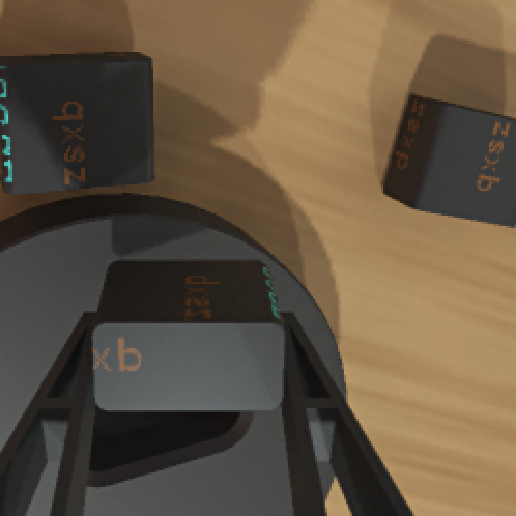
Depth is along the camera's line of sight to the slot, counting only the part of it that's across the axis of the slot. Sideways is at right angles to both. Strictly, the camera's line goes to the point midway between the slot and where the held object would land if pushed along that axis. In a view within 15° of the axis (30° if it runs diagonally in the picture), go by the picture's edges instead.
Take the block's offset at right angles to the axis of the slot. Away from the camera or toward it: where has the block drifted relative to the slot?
Toward it

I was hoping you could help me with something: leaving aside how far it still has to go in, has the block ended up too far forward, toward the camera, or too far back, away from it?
forward

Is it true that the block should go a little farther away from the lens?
Yes

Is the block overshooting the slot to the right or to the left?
right

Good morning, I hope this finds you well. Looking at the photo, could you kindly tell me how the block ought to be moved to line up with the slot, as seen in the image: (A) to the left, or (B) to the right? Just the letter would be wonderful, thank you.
A

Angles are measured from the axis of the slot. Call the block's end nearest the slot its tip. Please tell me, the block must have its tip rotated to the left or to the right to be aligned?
To the left.

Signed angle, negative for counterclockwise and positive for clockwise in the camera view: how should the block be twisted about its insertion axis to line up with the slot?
-7°

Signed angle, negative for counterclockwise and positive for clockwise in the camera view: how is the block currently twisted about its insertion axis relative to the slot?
7°

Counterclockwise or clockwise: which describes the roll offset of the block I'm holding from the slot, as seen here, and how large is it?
Clockwise, 7°.
